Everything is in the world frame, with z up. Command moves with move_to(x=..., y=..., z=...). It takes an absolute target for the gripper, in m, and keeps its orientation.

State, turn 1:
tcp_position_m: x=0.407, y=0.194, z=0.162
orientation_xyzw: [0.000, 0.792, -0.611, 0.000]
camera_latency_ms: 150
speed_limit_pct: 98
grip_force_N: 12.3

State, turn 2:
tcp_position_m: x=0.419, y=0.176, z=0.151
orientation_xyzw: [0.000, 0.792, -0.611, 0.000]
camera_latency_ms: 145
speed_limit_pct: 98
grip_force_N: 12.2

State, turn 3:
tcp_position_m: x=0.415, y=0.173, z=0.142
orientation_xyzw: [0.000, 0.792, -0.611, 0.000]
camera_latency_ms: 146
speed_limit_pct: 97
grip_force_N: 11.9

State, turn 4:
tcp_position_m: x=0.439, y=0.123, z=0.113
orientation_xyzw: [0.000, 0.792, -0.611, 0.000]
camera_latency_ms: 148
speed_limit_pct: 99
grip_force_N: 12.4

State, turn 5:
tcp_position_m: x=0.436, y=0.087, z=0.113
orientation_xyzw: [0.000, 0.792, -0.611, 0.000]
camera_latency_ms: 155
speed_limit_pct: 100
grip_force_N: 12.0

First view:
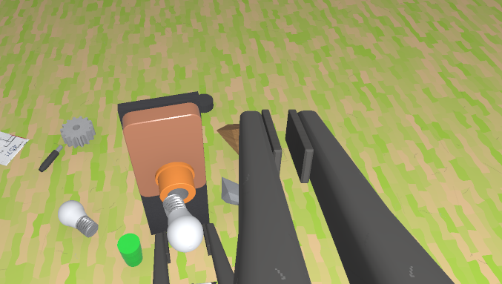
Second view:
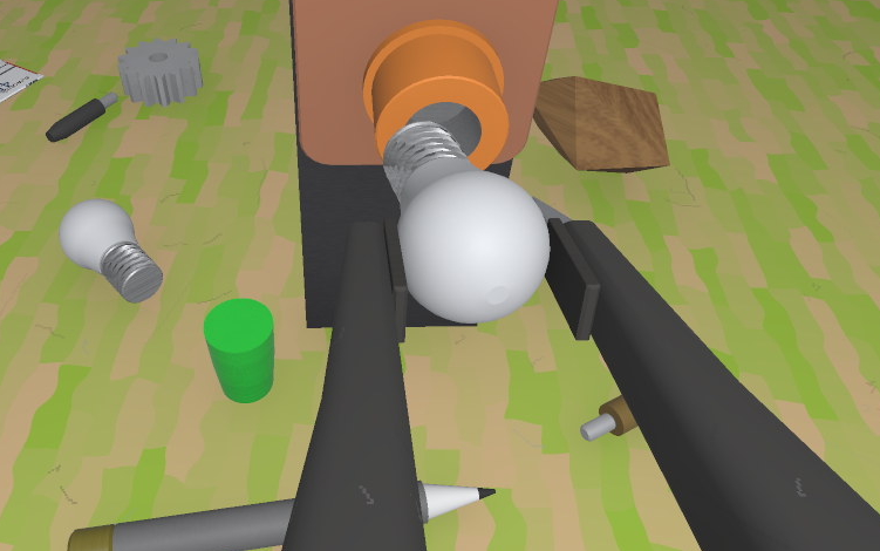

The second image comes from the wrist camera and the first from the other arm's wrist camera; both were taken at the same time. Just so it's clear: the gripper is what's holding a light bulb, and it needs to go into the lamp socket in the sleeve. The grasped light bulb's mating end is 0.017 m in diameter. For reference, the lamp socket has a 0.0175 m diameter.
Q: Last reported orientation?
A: [0.000, 0.792, -0.611, 0.000]
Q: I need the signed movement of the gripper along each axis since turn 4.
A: x=-0.003, y=-0.036, z=0.000
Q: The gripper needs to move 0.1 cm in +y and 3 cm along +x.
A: move_to(x=0.466, y=0.088, z=0.113)
